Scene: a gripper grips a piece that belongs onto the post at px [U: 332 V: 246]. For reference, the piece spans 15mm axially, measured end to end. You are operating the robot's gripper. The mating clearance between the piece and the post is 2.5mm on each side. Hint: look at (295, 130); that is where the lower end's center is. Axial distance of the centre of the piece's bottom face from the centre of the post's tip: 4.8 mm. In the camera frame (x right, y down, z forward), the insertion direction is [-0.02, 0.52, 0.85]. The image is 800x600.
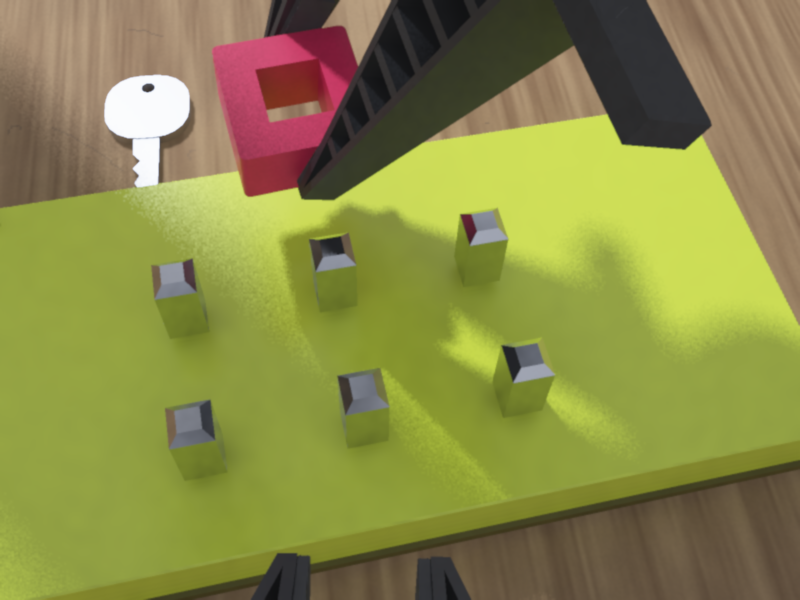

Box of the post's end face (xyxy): [319, 235, 345, 257]
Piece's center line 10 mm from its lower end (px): (295, 103)
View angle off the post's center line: 34.8 deg
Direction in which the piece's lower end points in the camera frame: [-0.09, 0.41, 0.91]
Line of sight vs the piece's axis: 34.8 deg
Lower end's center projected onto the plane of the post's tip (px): (297, 145)
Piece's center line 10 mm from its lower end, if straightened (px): (292, 99)
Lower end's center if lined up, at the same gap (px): (331, 233)
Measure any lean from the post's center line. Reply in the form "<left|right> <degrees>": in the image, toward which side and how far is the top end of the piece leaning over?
right 2.9
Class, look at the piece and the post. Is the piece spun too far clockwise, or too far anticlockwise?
anticlockwise
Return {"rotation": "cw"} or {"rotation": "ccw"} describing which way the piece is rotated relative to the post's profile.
{"rotation": "ccw"}
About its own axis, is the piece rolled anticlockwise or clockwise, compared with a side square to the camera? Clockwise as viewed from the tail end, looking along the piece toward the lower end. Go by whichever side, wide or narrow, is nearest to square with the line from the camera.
Anticlockwise
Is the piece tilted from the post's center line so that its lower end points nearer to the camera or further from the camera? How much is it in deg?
7.3 deg further
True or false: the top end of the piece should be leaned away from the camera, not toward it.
True
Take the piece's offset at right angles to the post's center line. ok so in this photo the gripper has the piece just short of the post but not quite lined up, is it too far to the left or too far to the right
too far to the left
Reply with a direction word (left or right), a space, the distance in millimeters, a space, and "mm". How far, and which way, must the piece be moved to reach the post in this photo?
right 6 mm
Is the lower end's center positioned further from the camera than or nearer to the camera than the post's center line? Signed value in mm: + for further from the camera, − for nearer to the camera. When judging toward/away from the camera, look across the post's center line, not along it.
29
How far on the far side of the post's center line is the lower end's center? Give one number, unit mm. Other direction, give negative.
29
